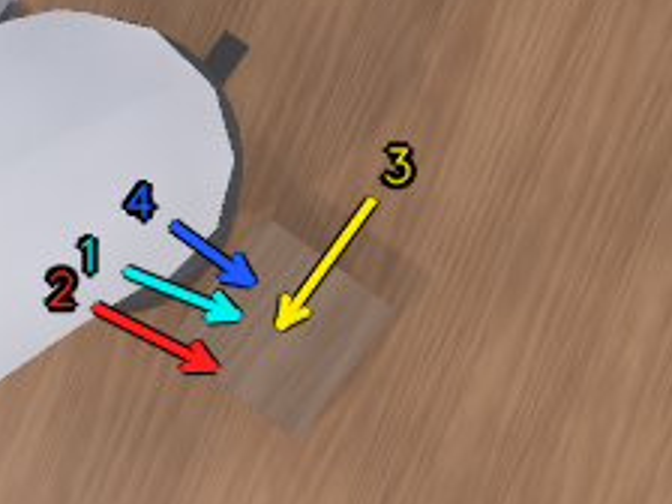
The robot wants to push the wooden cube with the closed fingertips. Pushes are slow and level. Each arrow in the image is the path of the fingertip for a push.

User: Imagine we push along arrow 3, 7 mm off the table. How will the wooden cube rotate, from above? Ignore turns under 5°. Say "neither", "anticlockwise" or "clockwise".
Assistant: neither
